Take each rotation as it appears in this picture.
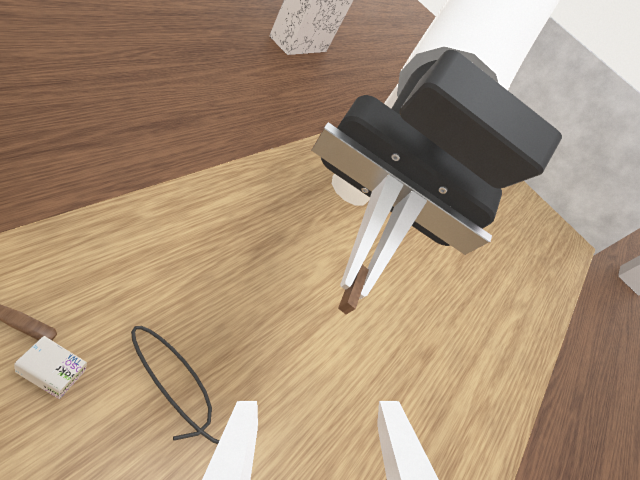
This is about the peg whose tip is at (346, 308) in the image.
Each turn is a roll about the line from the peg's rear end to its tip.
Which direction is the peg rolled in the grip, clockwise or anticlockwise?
clockwise
